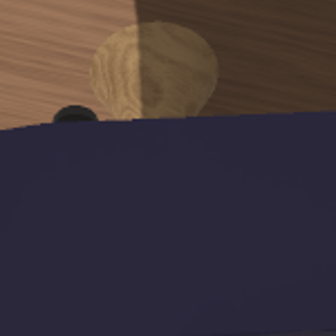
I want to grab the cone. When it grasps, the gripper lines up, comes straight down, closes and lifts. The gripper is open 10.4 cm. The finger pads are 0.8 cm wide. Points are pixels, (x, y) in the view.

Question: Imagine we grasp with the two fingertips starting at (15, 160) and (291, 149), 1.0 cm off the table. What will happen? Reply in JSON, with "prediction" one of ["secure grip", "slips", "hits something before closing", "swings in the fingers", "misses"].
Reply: {"prediction": "misses"}
